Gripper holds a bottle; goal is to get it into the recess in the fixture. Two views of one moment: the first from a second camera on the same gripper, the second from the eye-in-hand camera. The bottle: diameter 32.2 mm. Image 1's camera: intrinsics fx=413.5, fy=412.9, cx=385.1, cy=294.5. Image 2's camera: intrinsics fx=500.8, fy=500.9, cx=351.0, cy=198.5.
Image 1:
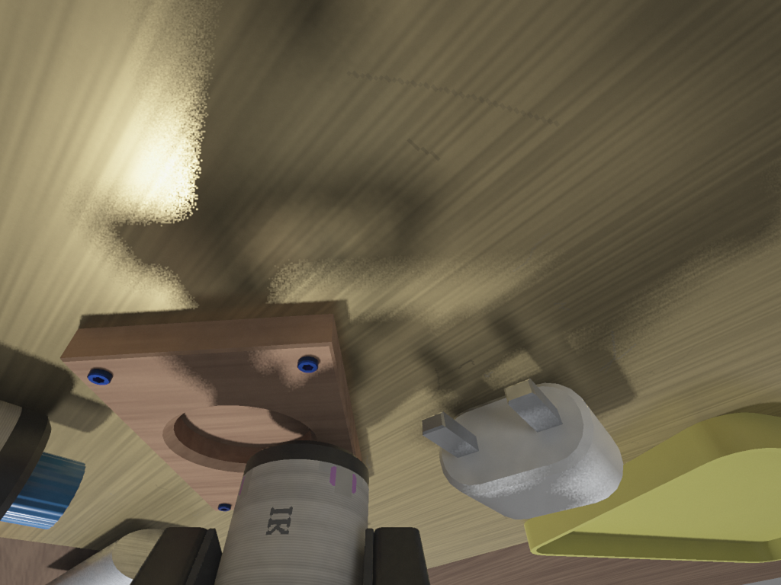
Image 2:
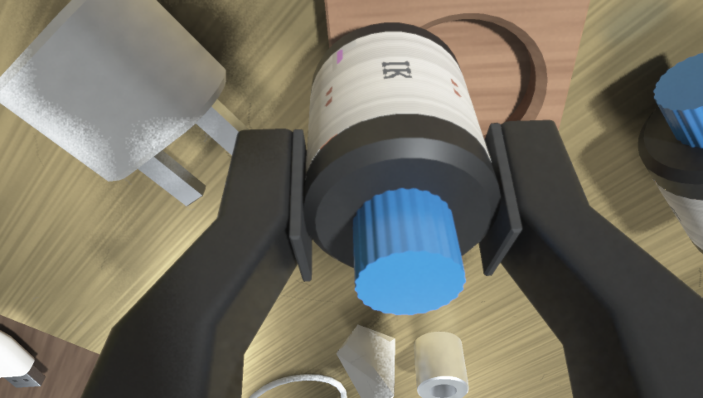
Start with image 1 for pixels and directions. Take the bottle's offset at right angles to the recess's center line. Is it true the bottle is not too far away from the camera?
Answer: No
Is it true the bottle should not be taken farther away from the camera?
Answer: Yes
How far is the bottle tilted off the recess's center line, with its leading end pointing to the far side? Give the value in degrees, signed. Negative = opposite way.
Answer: 3
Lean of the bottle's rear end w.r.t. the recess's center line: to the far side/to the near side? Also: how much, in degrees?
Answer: 3 deg to the near side
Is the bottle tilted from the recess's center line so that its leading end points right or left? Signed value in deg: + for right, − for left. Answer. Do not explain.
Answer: 3
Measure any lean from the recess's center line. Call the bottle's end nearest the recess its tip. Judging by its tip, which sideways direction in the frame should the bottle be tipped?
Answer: Left
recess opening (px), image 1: (243, 443)
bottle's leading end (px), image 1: (309, 467)
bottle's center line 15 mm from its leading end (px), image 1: (300, 528)
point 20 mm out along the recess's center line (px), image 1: (226, 527)
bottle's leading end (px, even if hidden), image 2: (385, 88)
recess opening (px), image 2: (458, 98)
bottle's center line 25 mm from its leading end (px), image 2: (395, 165)
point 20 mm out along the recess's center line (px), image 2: (472, 148)
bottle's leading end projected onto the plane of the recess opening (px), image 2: (385, 77)
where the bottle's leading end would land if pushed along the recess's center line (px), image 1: (310, 449)
